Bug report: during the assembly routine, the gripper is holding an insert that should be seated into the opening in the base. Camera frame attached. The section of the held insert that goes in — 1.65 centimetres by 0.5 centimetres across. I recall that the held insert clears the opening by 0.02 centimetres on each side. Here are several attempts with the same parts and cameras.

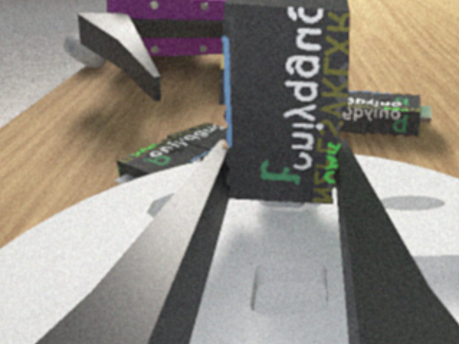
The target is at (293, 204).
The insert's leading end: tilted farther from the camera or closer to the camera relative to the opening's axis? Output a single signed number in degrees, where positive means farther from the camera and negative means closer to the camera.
8.1

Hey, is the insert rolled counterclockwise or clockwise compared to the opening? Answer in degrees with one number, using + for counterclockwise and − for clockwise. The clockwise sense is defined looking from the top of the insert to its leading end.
-0.6

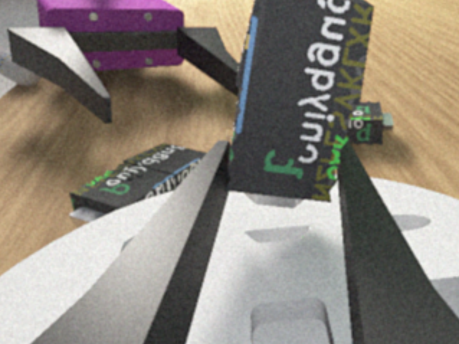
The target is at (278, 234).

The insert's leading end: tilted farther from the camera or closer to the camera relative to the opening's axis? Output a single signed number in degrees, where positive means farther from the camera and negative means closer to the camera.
-0.5

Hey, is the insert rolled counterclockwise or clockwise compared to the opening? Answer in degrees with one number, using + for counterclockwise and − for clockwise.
-1.9

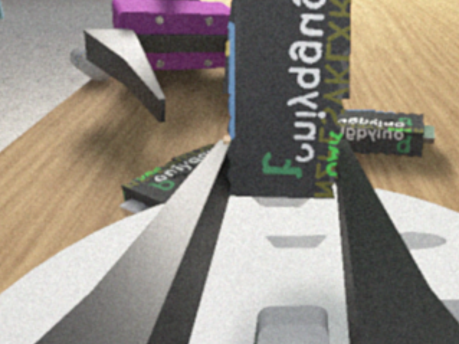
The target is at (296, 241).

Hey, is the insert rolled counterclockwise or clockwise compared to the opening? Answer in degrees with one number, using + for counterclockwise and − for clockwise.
3.3

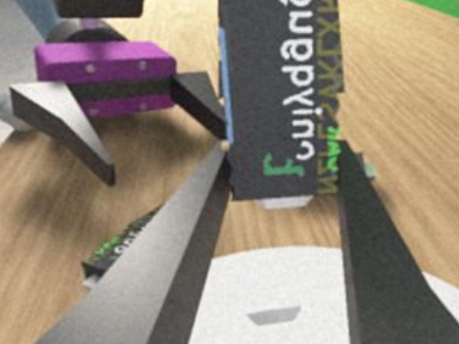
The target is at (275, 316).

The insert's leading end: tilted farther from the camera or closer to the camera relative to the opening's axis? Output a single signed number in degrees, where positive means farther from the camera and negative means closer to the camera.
0.0

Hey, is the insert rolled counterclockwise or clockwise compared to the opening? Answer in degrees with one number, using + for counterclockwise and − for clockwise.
-2.9

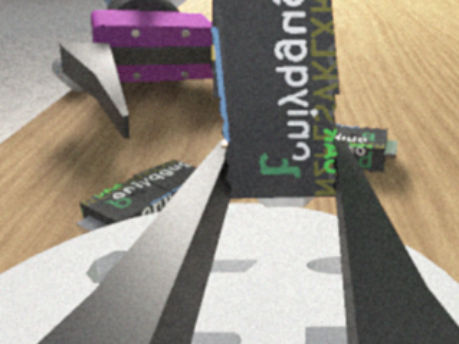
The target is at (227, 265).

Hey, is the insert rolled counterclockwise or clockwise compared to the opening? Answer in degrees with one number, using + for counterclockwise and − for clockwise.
0.4

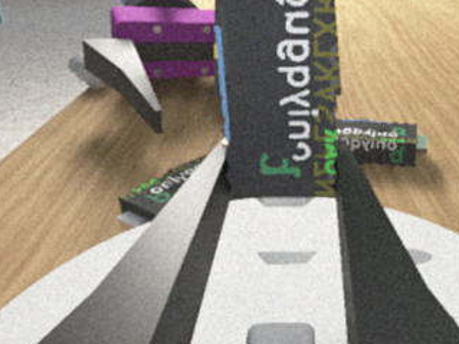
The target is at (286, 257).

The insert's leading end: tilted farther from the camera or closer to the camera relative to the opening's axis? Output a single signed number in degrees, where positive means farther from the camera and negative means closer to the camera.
0.0

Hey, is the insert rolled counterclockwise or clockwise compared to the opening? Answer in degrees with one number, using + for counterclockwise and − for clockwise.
0.0
